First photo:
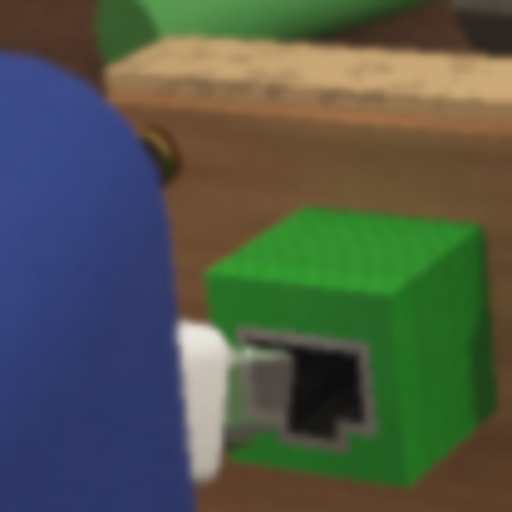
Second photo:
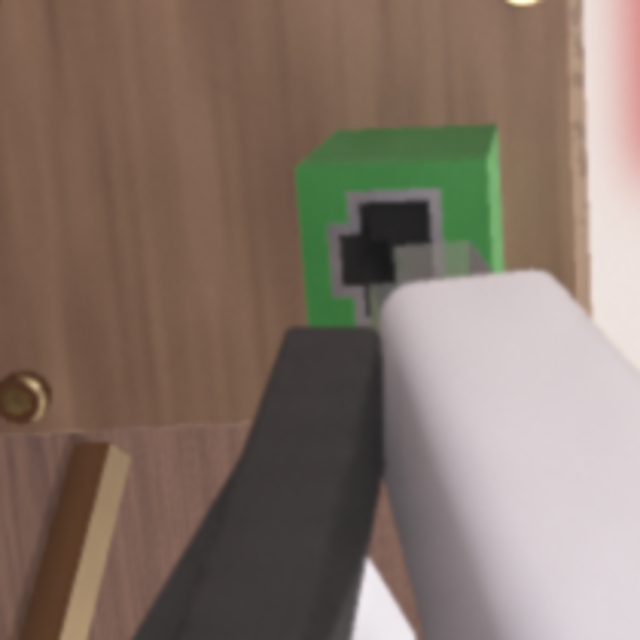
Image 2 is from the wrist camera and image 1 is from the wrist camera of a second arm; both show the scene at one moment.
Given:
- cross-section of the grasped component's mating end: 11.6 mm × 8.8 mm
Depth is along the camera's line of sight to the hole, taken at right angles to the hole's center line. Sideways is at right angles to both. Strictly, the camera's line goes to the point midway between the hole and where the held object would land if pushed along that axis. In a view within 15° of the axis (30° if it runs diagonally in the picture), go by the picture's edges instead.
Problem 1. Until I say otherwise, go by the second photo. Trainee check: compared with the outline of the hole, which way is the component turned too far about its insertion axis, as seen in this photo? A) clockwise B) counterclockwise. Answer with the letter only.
A

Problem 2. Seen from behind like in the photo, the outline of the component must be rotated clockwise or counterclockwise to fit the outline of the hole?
counterclockwise

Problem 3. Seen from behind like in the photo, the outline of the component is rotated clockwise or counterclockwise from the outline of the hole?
clockwise

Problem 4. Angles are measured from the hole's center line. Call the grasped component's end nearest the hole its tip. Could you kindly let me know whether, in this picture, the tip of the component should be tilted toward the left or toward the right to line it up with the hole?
The tip should be tilted toward the right.

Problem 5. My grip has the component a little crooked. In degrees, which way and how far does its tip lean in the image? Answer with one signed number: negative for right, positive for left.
16.9°

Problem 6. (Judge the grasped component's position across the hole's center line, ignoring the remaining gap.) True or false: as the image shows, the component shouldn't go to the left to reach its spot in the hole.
False

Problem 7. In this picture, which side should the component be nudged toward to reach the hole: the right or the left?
It should be nudged toward the left.

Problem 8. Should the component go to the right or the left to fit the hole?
It should go to the left.
